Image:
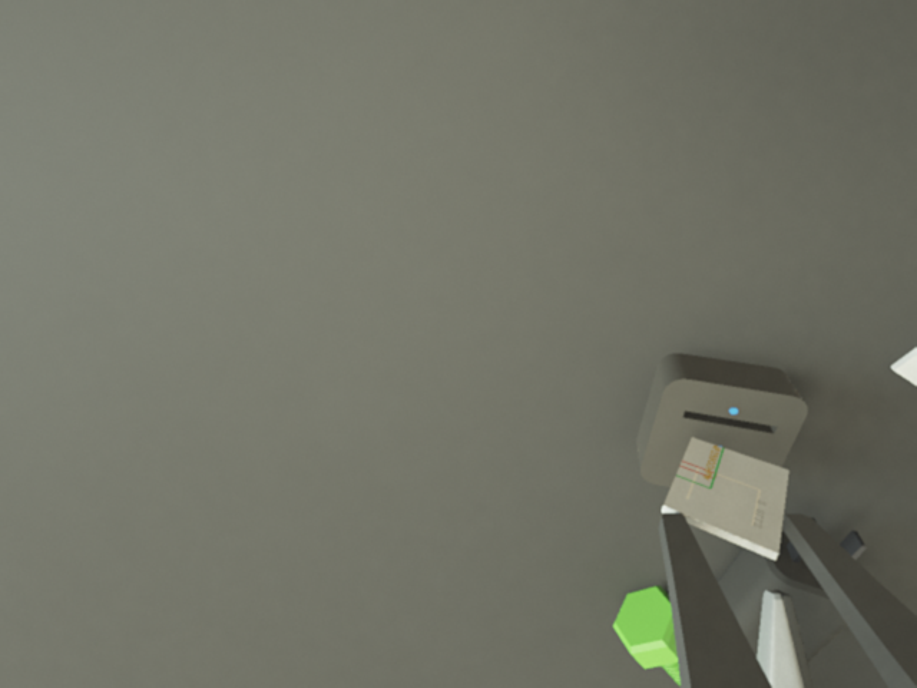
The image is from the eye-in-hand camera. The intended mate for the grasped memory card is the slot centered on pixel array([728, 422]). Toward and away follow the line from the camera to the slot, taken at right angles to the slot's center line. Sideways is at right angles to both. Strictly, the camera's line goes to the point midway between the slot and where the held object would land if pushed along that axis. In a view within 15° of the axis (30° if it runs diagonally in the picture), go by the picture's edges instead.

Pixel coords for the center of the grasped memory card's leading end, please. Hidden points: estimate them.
(737, 455)

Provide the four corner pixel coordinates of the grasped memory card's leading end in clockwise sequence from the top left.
(692, 436), (789, 469), (786, 475), (690, 442)

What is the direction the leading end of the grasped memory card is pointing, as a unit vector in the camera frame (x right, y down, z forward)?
[0.57, -0.38, 0.73]

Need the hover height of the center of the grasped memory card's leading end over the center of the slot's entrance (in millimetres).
7

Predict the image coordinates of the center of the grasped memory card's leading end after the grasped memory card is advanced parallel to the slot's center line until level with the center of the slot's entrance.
(731, 439)

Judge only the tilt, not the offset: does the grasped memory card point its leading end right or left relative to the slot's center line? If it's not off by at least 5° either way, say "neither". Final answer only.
Right

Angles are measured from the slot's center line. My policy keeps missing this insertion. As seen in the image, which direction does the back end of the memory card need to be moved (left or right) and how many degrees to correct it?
Right, 17 degrees

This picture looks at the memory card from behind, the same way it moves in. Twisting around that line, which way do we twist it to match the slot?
Clockwise.

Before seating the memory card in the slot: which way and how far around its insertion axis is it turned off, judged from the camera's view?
counterclockwise 3°

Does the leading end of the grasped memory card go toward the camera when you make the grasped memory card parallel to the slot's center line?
Yes

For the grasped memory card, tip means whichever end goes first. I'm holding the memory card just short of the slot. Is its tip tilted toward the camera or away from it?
Away from the camera.

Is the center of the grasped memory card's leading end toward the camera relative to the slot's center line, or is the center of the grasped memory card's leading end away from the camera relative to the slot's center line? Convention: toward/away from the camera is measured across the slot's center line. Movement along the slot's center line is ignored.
Away

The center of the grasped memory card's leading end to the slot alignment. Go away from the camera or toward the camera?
Toward

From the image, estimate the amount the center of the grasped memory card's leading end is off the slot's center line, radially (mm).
6

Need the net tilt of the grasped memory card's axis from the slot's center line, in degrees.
20
